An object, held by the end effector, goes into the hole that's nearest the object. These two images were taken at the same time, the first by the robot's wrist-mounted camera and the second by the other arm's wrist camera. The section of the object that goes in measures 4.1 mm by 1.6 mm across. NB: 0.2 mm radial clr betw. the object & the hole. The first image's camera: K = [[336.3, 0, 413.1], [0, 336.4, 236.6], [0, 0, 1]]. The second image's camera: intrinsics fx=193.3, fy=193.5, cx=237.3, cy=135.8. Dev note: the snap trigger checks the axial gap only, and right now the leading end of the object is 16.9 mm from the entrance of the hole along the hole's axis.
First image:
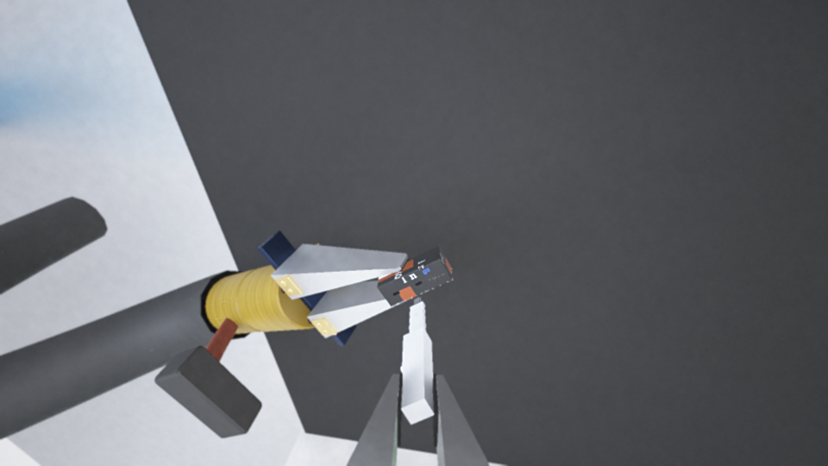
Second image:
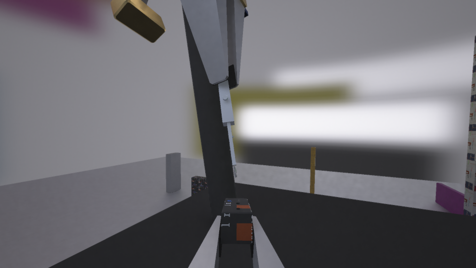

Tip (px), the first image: (417, 299)
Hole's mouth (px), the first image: (418, 283)
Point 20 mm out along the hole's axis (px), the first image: (418, 304)
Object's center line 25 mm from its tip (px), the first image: (417, 323)
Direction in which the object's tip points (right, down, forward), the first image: [0.01, -0.29, 0.96]
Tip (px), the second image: (235, 177)
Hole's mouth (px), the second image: (237, 203)
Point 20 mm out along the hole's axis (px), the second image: (238, 172)
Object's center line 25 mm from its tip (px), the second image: (231, 141)
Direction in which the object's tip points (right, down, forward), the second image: [0.14, 0.97, -0.22]
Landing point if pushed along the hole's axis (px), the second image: (235, 203)
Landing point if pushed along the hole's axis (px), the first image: (417, 281)
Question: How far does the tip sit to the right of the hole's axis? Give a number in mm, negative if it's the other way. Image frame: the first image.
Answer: -0.8
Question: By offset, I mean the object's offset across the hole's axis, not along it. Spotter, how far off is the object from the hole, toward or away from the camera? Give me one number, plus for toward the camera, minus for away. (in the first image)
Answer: +1.4 mm
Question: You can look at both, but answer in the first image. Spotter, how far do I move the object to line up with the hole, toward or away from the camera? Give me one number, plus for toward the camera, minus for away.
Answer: -1.4 mm
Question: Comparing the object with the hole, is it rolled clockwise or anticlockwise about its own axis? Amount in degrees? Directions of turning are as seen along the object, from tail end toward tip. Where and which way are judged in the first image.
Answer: Can't tell exactly from this view: somewhere between 15.0 degrees clockwise and 26.0 degrees anticlockwise. I'd look again from closer, or from another side.
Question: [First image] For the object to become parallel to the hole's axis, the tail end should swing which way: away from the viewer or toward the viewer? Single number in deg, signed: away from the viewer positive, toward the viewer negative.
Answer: 10.3
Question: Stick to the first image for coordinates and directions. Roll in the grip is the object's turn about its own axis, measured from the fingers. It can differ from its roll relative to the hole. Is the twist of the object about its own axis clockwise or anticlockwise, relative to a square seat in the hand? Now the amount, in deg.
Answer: Can't tell exactly from this view: somewhere between 3.0 degrees anticlockwise and 44.0 degrees anticlockwise. A closer look or another angle would help.
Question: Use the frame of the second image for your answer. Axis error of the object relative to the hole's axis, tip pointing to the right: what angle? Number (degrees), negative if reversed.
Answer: 9.0
